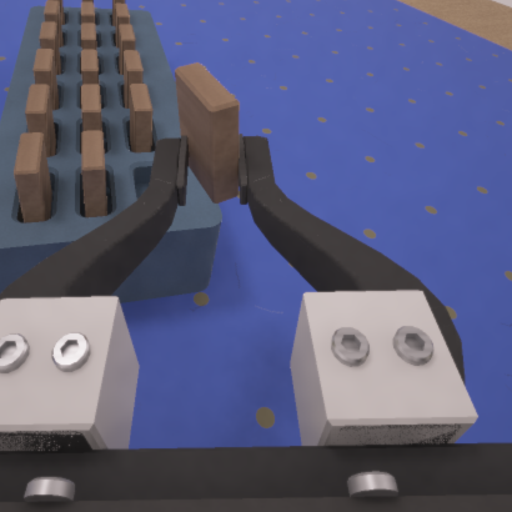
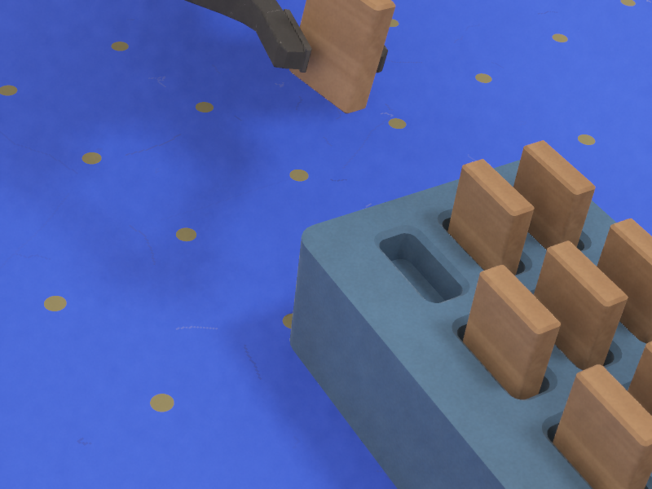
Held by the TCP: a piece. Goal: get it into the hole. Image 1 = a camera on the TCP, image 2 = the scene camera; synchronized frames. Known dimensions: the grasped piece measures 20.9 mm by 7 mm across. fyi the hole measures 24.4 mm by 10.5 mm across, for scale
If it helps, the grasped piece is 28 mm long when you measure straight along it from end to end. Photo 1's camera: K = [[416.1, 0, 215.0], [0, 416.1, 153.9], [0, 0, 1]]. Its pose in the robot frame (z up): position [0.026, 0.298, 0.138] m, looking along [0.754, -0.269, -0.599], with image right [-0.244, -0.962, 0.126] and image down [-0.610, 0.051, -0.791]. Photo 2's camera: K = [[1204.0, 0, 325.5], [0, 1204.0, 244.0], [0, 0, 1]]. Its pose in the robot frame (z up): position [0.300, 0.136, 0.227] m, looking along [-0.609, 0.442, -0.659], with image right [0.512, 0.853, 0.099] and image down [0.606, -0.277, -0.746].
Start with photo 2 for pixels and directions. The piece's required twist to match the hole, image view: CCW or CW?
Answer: CW
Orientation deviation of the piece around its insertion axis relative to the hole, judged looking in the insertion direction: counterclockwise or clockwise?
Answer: counterclockwise
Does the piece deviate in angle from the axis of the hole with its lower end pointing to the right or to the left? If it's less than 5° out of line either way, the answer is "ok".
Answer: left
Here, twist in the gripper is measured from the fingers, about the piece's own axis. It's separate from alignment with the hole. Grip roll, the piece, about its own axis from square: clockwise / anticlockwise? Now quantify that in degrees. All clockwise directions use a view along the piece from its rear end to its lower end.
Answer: anticlockwise, 25°
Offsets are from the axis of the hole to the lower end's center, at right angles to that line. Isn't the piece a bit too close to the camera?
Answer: No
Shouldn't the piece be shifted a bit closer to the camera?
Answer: Yes
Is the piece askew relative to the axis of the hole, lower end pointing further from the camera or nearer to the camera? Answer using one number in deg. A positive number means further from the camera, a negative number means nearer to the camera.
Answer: -5
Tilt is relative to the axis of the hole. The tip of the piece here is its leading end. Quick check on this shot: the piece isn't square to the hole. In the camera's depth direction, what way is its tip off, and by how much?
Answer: Toward the camera, 5°
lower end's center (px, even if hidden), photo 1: (209, 176)
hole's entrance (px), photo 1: (150, 184)
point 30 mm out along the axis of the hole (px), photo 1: (152, 114)
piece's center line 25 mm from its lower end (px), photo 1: (205, 94)
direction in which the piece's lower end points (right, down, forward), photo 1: [0.03, 0.78, 0.63]
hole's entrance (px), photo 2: (421, 262)
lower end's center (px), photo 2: (326, 90)
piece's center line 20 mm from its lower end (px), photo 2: (346, 15)
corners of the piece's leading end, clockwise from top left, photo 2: (290, 72), (307, 68), (362, 109), (346, 114)
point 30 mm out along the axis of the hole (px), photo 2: (441, 163)
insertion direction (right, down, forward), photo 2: [-0.10, 0.75, 0.66]
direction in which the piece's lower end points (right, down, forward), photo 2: [-0.23, 0.78, 0.59]
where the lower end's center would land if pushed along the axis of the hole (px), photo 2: (314, 193)
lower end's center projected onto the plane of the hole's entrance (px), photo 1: (197, 254)
